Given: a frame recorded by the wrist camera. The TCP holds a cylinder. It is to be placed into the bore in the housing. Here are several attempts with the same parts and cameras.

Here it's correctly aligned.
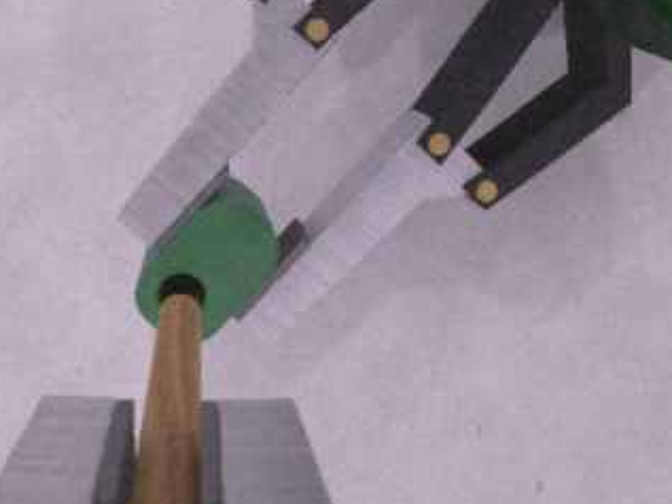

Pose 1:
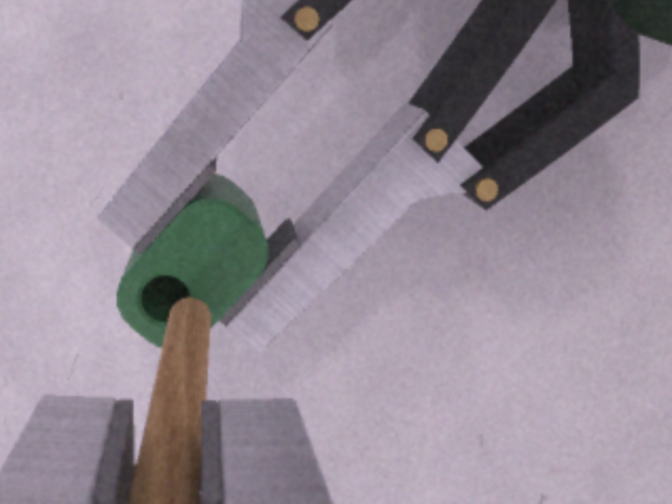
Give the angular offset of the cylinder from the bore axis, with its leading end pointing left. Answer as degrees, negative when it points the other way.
-1
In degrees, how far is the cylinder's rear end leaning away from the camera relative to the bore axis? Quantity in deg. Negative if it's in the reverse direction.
0
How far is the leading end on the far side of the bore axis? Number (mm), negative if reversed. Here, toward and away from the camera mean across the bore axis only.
2
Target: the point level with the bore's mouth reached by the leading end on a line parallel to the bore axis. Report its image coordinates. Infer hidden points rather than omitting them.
[190, 312]
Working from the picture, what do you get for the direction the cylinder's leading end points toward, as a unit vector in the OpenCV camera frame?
[0.04, -0.15, 0.99]

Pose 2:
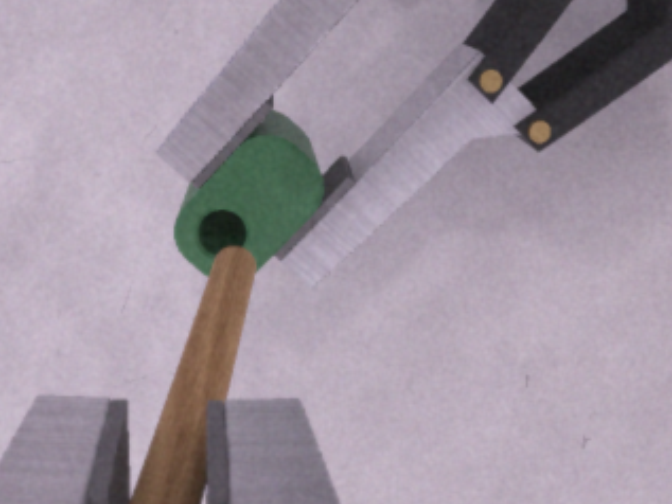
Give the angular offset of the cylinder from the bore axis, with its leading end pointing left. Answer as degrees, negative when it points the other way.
-4
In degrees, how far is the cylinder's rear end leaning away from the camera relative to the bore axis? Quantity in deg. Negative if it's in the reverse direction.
6
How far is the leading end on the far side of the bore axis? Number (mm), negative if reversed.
2
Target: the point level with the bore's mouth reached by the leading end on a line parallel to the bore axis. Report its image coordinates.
[237, 247]
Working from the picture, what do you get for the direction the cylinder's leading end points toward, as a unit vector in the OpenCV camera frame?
[0.17, -0.33, 0.93]

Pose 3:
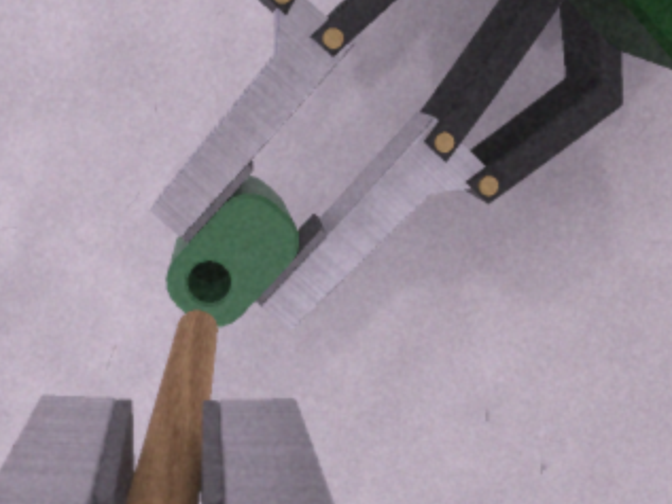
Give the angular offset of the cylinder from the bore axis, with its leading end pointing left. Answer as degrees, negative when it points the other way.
-2
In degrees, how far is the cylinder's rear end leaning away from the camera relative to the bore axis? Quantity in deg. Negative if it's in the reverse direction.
-2
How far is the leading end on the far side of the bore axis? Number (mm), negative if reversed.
3
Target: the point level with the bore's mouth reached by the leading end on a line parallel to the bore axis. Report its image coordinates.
[200, 294]
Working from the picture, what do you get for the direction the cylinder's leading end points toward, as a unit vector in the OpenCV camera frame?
[0.06, -0.10, 0.99]

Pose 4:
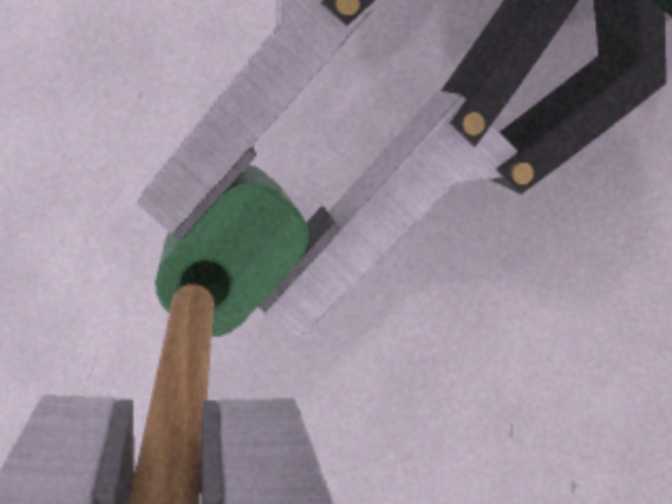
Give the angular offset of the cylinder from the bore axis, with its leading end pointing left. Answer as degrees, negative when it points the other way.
-2
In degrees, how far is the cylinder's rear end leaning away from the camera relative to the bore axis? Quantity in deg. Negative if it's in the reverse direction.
4
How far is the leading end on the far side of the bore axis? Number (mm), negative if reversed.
3
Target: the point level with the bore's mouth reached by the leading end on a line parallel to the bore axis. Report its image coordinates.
[193, 299]
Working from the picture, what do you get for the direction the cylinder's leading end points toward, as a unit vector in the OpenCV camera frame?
[0.05, -0.19, 0.98]

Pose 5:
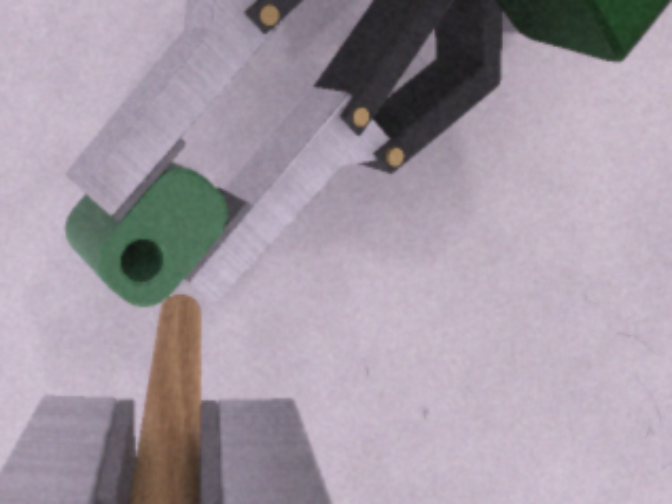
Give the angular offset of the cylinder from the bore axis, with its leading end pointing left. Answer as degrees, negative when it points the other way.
-22
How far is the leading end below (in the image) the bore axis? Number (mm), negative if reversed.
5
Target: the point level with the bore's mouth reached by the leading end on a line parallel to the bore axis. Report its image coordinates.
[145, 280]
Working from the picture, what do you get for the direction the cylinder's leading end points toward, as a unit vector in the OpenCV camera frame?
[0.01, -0.16, 0.99]

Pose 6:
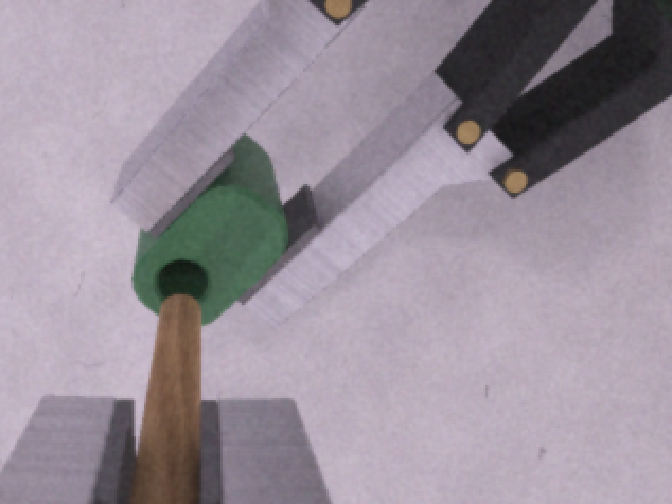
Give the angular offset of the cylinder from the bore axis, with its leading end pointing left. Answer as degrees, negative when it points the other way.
-1
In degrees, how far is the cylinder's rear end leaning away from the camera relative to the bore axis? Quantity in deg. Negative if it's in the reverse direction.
-13
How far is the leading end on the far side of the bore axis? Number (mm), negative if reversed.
5
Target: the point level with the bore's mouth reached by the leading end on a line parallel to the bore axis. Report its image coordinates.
[180, 307]
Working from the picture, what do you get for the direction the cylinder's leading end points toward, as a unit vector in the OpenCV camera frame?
[0.01, -0.16, 0.99]

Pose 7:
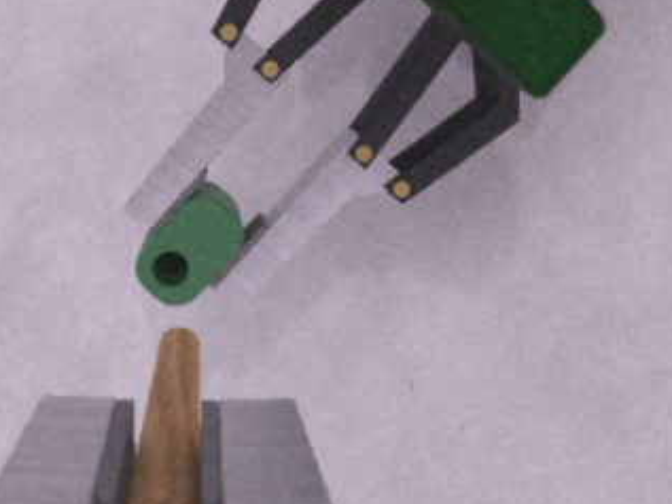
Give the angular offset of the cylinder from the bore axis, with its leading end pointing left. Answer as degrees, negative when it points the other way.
0
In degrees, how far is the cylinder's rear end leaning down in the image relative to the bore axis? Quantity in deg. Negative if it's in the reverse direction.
-5
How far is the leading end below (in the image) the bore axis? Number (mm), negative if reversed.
0
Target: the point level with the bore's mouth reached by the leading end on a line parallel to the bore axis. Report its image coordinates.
[185, 269]
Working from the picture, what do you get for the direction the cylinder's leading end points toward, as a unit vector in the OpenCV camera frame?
[0.01, -0.04, 1.00]
